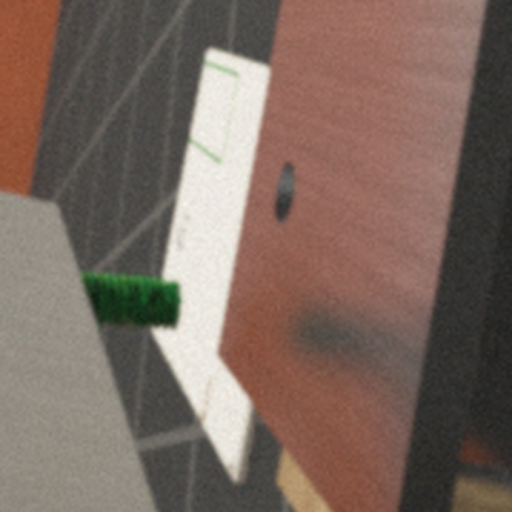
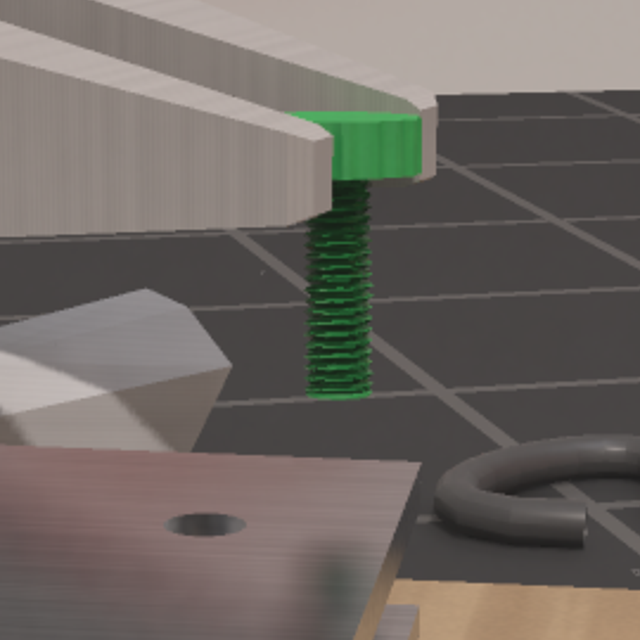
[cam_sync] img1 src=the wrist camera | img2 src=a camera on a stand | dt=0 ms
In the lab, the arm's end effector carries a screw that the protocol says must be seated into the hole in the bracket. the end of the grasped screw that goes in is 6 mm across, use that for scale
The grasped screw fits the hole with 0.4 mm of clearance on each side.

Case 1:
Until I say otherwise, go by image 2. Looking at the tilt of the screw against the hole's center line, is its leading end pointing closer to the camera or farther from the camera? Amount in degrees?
closer, 4.8°
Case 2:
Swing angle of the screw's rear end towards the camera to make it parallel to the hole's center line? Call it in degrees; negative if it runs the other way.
4.8
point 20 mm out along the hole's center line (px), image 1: (108, 160)
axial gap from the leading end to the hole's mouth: 7.5 mm
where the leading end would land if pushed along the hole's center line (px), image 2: (337, 478)
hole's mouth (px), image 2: (204, 524)
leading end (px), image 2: (338, 395)
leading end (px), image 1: (176, 305)
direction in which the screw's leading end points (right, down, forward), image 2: [-0.01, 0.98, 0.21]
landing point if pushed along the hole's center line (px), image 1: (238, 316)
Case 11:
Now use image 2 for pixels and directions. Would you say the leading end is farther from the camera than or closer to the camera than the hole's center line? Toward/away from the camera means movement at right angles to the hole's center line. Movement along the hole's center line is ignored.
farther
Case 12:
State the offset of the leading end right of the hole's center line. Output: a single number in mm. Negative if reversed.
11.3
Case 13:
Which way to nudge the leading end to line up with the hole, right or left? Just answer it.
left
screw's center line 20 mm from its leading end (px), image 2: (337, 163)
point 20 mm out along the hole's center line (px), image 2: (203, 286)
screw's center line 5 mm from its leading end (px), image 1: (134, 302)
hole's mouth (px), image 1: (284, 193)
